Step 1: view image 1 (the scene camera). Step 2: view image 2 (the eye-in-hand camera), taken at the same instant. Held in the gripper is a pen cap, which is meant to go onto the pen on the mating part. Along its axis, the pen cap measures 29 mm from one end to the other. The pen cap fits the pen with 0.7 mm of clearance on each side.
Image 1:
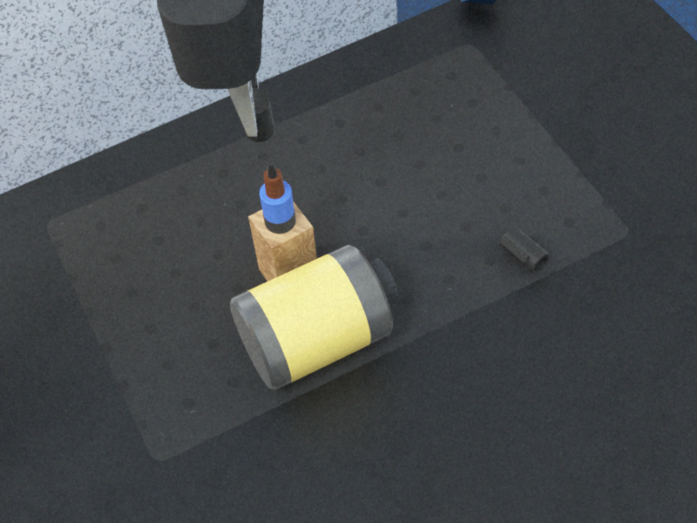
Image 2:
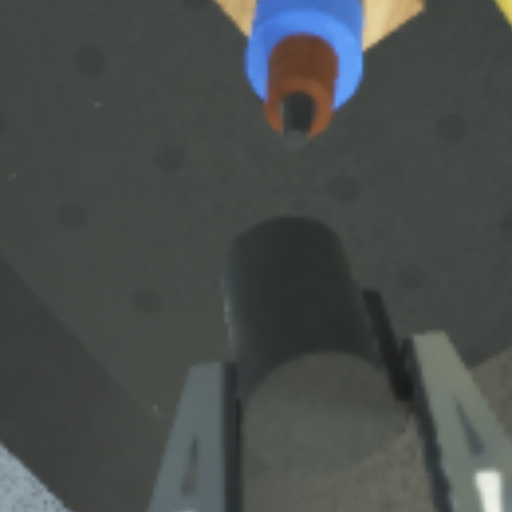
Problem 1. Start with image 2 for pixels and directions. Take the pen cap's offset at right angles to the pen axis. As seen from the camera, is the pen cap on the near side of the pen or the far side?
far
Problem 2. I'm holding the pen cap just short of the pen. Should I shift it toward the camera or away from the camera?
I should shift it toward the camera.
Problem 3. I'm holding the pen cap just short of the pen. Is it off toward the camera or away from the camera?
It's off away from the camera.
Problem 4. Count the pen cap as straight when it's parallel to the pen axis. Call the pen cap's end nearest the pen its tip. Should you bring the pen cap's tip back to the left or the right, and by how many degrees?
The right, 11°
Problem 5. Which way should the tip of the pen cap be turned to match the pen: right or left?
Right
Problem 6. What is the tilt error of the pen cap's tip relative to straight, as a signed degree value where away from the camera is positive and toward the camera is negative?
+2°
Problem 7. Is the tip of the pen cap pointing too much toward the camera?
No
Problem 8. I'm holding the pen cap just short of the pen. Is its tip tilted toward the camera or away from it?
Away from the camera.
